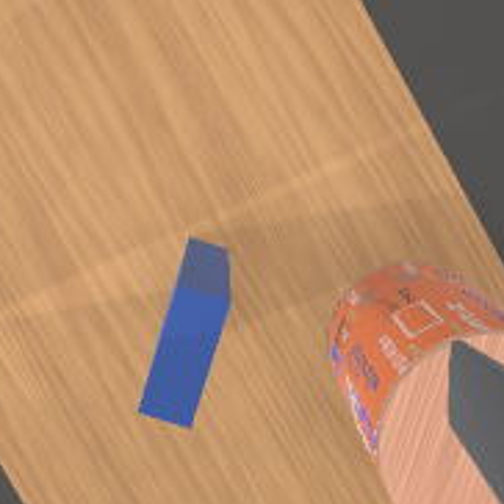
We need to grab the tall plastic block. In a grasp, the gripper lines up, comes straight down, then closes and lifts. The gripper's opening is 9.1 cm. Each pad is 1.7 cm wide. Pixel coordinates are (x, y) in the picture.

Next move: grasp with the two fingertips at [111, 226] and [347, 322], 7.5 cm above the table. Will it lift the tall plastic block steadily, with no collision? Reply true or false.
true
